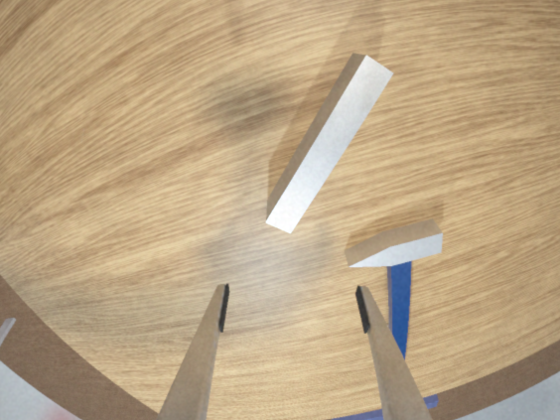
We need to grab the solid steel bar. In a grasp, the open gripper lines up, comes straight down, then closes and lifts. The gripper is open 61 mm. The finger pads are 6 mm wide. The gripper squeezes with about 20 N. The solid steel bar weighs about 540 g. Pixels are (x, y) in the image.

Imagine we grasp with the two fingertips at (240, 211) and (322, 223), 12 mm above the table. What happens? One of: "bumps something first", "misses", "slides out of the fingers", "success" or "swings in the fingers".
slides out of the fingers
